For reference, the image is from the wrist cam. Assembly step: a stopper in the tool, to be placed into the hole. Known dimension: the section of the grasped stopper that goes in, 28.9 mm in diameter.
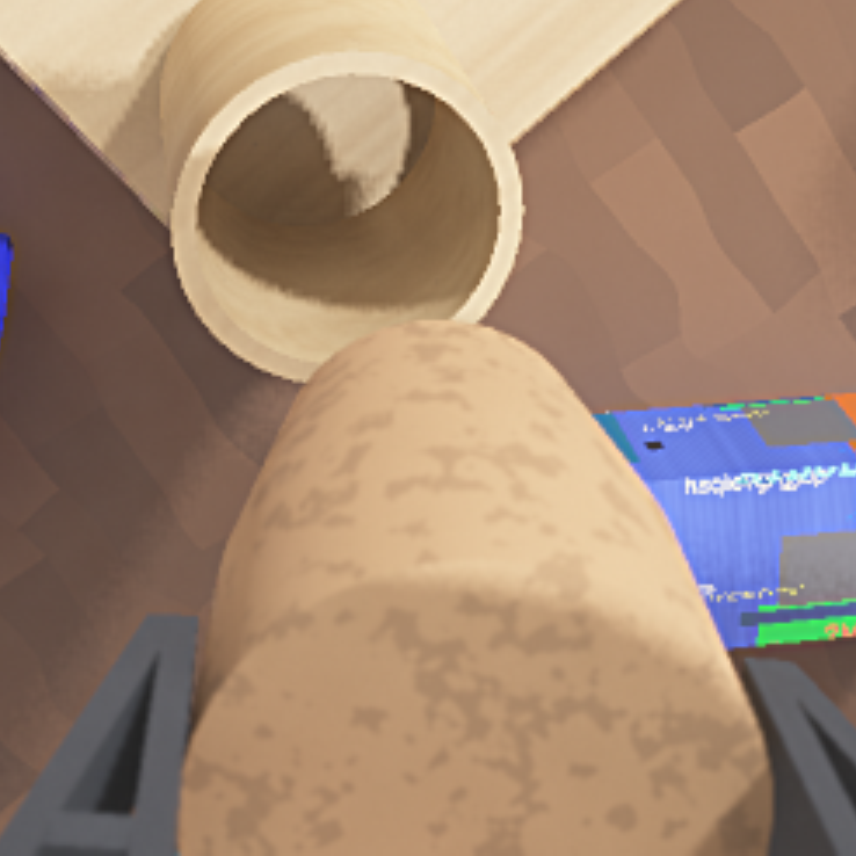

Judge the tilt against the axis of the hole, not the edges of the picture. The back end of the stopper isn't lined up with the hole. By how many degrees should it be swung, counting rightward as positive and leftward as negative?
+8°

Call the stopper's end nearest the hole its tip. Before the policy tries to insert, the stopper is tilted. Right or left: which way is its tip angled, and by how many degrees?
Right, 8 degrees

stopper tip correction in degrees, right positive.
-8
